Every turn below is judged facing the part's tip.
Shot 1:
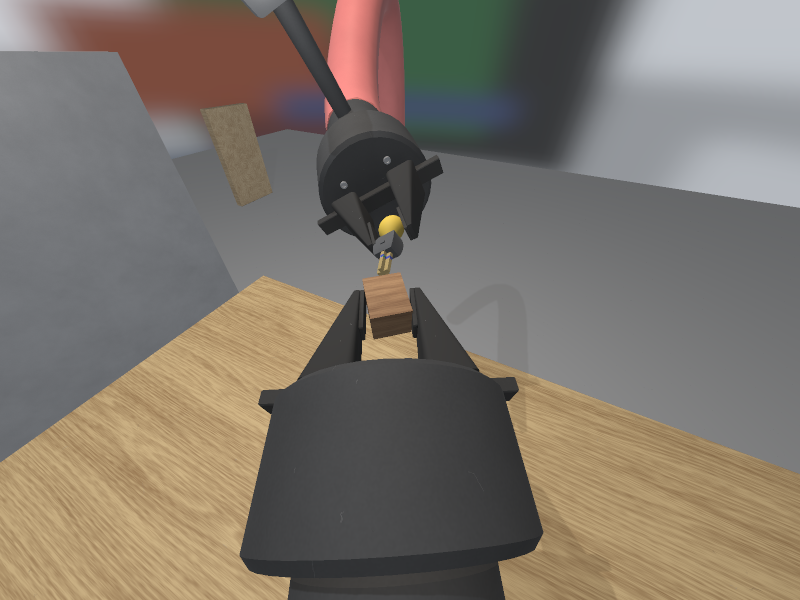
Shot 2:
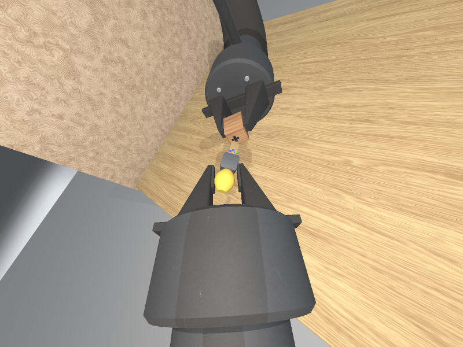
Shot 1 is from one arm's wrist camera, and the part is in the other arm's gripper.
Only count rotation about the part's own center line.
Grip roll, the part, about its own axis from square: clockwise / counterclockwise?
Counterclockwise
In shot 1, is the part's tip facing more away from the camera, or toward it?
Toward
